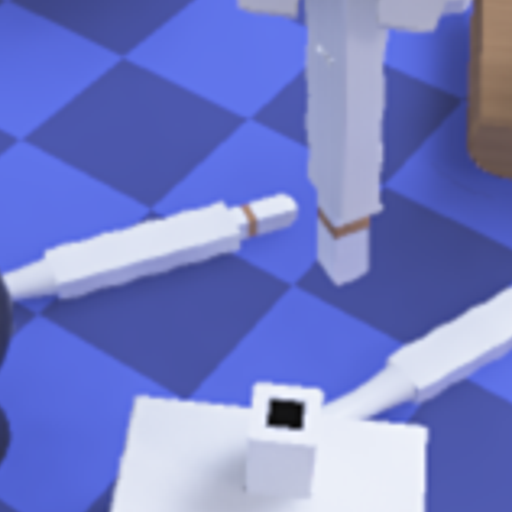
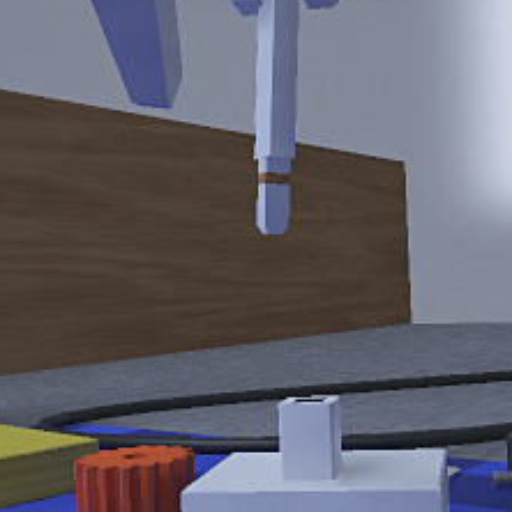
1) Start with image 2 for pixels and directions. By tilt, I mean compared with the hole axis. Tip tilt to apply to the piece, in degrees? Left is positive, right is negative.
-4°
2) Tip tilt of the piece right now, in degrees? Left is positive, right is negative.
+4°
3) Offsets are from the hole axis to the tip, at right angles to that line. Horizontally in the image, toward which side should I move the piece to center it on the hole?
The right.
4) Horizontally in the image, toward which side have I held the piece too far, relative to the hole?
The left.
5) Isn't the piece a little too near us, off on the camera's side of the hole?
No
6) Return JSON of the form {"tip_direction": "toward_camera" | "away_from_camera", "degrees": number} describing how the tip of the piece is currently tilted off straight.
{"tip_direction": "away_from_camera", "degrees": 2}
